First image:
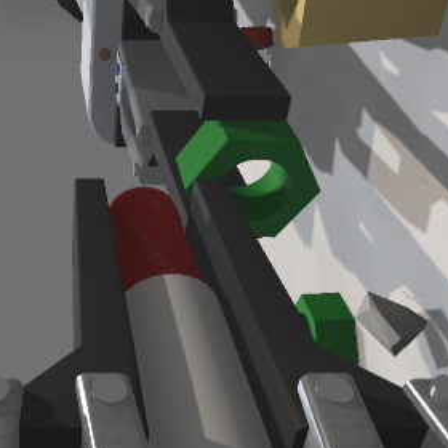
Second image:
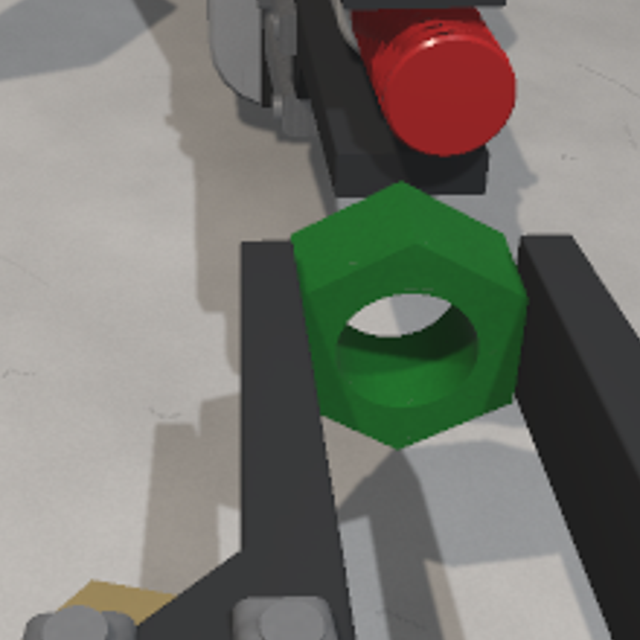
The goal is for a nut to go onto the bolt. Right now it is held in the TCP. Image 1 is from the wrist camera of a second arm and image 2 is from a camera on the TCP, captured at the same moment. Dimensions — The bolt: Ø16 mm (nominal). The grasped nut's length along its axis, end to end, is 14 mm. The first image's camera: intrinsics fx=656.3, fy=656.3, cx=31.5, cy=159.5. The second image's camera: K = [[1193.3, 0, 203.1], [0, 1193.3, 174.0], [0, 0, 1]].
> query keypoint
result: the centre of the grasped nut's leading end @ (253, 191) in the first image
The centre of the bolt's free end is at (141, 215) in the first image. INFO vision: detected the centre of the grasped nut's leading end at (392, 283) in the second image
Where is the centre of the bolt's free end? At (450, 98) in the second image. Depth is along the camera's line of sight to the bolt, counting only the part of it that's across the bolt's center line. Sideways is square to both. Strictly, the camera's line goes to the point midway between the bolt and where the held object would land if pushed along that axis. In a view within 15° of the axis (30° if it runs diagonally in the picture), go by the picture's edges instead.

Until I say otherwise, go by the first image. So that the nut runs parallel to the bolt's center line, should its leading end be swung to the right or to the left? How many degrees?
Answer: right, 2.7°
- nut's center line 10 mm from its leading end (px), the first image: (242, 166)
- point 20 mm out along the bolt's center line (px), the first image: (129, 169)
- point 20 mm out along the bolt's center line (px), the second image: (491, 180)
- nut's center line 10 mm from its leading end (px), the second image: (402, 332)
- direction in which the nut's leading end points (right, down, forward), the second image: [0.02, -0.50, 0.87]
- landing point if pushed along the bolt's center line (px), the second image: (391, 278)
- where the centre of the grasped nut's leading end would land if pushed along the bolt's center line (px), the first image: (254, 194)
